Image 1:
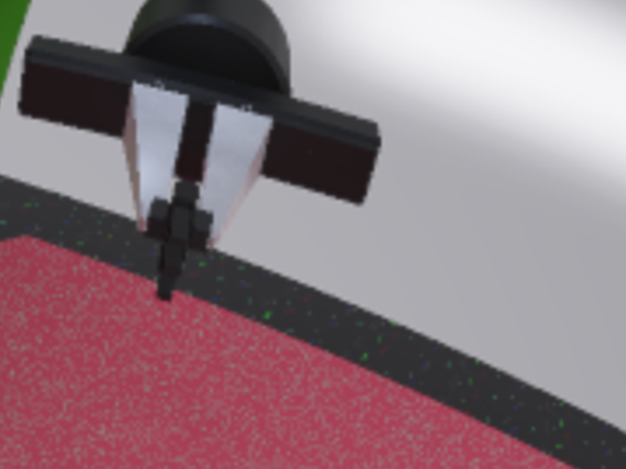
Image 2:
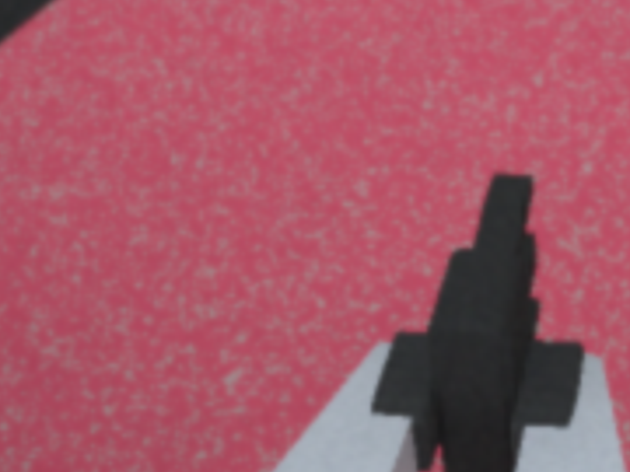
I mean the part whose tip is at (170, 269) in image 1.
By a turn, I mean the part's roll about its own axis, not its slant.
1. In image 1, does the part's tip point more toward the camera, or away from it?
toward
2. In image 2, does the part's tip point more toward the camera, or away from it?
away
